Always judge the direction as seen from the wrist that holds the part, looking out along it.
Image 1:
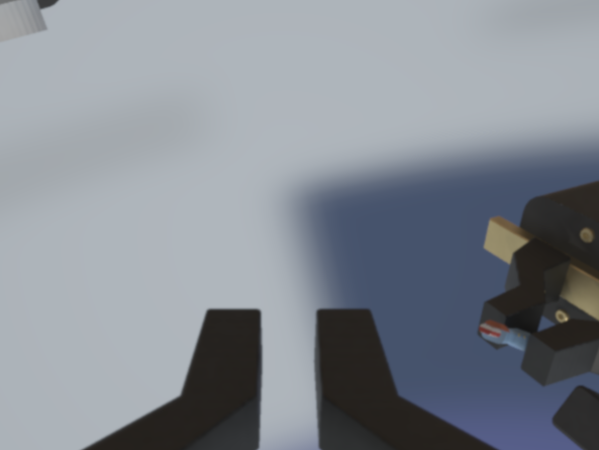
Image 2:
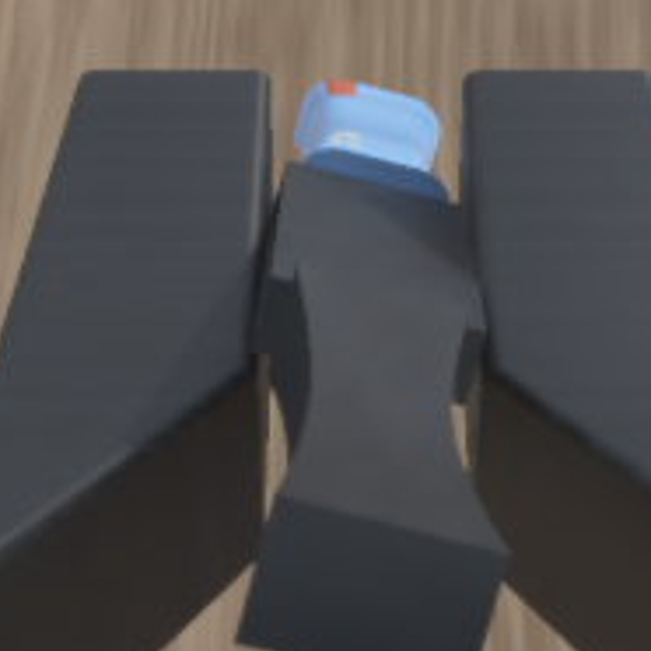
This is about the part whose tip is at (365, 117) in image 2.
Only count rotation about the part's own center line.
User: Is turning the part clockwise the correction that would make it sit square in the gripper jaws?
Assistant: No
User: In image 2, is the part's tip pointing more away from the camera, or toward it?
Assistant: Away
